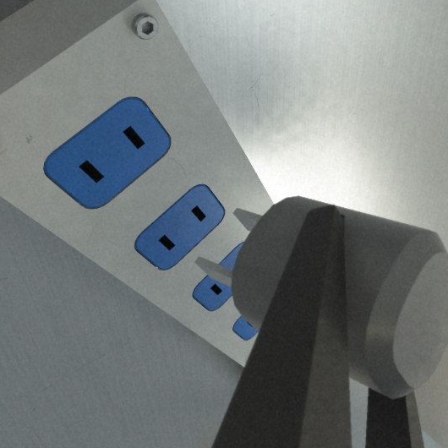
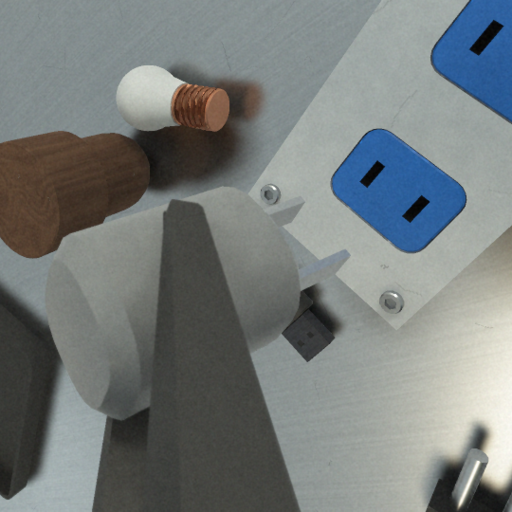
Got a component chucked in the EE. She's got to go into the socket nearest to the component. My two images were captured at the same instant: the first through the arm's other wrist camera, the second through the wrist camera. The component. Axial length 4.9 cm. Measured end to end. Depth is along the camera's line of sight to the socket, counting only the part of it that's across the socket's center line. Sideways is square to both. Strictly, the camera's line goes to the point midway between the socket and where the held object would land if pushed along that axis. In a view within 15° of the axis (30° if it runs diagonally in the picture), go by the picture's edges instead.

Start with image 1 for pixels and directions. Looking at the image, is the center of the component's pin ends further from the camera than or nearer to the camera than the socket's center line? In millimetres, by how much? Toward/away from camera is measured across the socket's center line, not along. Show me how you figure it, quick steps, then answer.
Image 1: tip at [223, 242], socket at [113, 154]
Image 2: tip at [318, 234], socket at [393, 191]
Let g be the gap along the axis, d the offset away from image 1's camera, and s the offset downward in image 1
s ≈ -1.8 mm
In image 1 it looks 27.5 mm out along the axis: 0.64 g + 0.77 d + 0.01 s = 27.5
In image 2 it looks 15.0 mm out along the axis: 0.38 g - 0.9 d - 0.23 s = 15.0
Solving: g = 41.4 mm, d = 1.3 mm
Final answer: Further, 1.3 mm
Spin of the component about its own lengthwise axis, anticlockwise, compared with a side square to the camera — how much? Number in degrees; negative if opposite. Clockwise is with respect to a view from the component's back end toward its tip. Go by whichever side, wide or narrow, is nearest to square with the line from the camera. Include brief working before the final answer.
Across its tip, its midline runs from [201, 269] to [243, 216]
Square to the camera, that would run from [209, 274] to [236, 211]
So it's rolled about 19° clockwise
Final answer: -19
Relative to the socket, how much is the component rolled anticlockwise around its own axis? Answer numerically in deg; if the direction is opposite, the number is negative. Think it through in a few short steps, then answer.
Across its tip, its midline runs from [201, 269] to [243, 216]
Matched to the socket, that would run from [202, 270] to [242, 215]
So it's rolled about 1° clockwise
Final answer: -1
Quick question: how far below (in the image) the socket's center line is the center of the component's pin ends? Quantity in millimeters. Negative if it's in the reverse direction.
-1.8
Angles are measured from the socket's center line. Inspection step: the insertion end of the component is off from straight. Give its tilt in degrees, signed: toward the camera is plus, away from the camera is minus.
-13°
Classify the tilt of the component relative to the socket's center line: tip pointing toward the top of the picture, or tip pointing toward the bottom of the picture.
Down
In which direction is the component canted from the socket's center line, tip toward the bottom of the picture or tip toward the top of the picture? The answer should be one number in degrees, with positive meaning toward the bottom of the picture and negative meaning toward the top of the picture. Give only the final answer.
14
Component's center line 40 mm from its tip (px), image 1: [380, 301]
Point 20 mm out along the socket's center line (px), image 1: [157, 195]
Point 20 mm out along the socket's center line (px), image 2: [364, 213]
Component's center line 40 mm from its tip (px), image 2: [132, 310]
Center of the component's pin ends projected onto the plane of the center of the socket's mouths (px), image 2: [389, 183]
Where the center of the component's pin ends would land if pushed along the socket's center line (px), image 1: [121, 151]
